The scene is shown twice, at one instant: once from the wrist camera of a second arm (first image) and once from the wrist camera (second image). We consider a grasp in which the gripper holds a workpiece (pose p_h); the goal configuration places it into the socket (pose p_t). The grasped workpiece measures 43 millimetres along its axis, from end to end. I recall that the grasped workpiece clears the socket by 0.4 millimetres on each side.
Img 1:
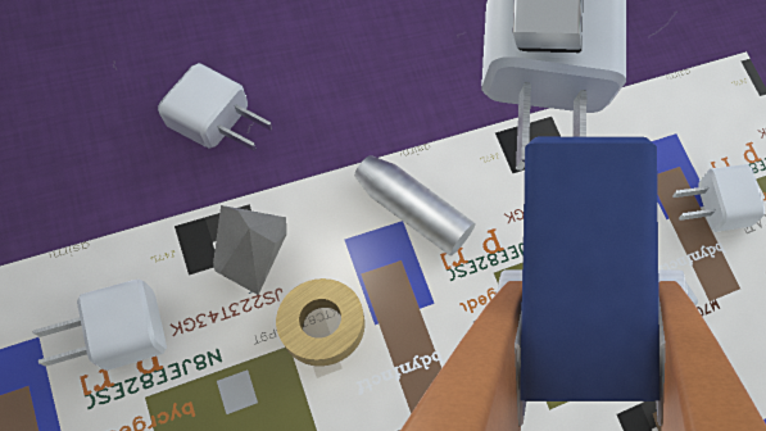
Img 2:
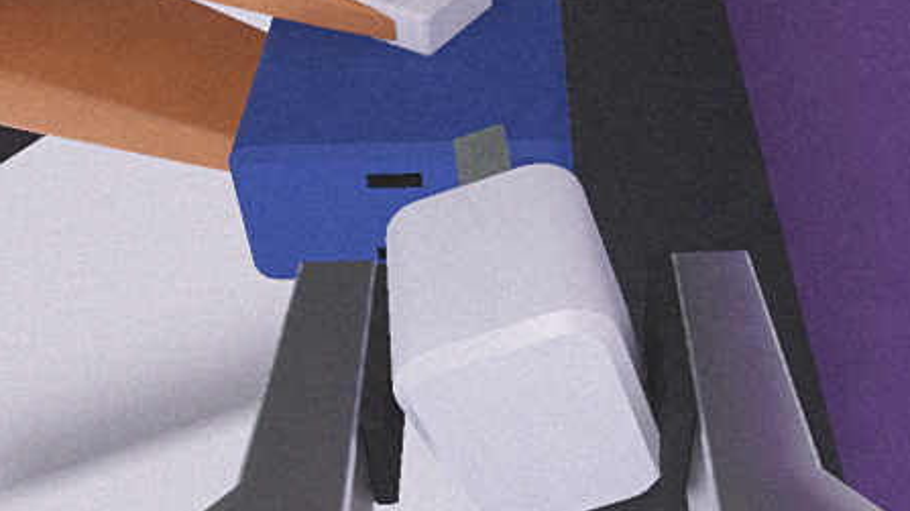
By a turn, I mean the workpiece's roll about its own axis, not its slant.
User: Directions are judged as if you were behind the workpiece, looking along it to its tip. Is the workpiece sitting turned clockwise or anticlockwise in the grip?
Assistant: anticlockwise
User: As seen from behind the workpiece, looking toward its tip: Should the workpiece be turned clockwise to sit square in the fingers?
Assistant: yes
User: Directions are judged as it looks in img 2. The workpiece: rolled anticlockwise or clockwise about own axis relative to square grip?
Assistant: anticlockwise
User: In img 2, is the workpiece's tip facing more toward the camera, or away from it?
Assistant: away
